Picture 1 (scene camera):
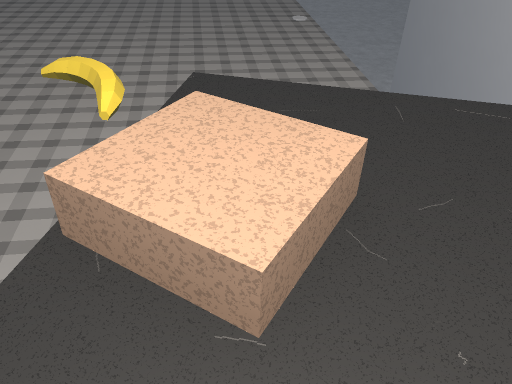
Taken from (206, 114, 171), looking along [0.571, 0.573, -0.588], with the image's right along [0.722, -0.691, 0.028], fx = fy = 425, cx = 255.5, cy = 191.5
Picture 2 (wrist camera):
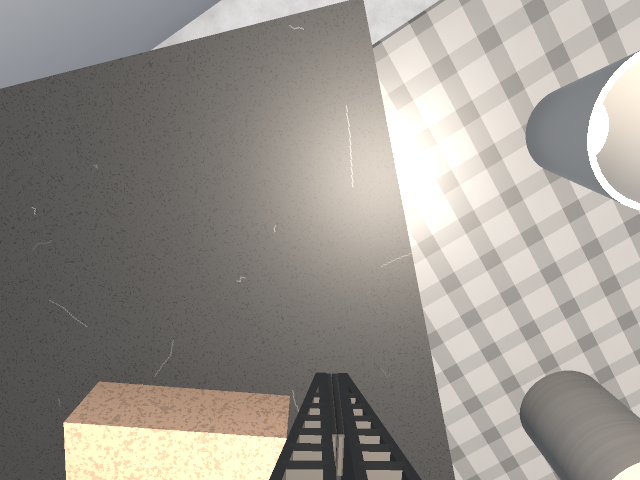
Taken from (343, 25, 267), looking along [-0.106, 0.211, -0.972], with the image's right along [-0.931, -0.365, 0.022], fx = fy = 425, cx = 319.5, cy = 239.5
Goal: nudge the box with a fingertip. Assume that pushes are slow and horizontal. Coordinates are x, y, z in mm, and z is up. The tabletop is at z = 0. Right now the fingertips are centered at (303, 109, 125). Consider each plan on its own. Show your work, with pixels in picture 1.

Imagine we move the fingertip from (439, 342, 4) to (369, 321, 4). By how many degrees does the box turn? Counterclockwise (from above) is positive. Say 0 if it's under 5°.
Center of mass: (219, 185)
Path: (263, 125) to (215, 164)
Looking along the push, its line passes 32 mm right of the center of mass.
Pushing on the right turns it counterclockwise.
Answer: 11

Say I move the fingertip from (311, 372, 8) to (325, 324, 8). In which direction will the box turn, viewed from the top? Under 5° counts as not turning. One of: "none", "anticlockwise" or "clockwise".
Center of mass: (219, 185)
Path: (107, 159) to (161, 180)
Looking along the push, its line passes 1 mm right of the center of mass.
That leaves almost no lever to turn it.
Answer: none

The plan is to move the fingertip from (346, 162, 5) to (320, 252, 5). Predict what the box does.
Center of mass: (219, 185)
Path: (388, 313) to (226, 241)
Looking along the push, its line passes 25 mm left of the center of mass.
Pushing on the left turns it clockwise.
Answer: It slides, and turns clockwise by about 10° (seen from above).

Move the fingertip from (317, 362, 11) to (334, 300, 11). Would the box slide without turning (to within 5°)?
Center of mass: (219, 185)
Path: (120, 158) to (193, 186)
Looking along the push, its line passes 2 mm left of the center of mass.
That leaves almost no lever to turn it.
Answer: Yes
